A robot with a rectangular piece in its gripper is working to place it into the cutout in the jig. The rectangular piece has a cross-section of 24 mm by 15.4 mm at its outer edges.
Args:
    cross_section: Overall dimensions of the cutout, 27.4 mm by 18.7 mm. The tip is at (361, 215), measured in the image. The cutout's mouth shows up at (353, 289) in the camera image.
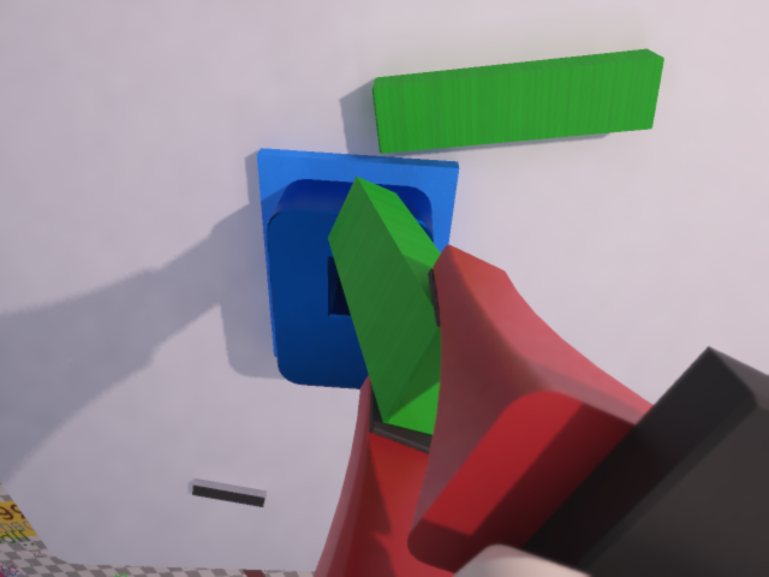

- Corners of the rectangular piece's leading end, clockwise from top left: (356, 177), (393, 193), (365, 250), (329, 236)
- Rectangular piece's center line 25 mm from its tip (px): (374, 241)
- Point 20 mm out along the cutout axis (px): (348, 320)
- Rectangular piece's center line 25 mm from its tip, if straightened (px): (354, 250)
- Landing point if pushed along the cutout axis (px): (362, 207)
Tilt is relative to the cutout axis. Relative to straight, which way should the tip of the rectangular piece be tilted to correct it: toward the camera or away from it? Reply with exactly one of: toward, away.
toward
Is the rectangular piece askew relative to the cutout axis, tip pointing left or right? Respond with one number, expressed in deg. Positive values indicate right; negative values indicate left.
-12.9
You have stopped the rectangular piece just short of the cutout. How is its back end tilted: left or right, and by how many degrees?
Right, 12.9°
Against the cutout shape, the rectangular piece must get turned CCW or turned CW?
CCW
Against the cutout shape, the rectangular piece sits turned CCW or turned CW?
CW
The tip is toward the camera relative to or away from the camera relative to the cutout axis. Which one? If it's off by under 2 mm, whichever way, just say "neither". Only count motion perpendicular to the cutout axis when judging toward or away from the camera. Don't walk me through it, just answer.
Toward
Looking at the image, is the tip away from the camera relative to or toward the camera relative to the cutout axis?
Toward
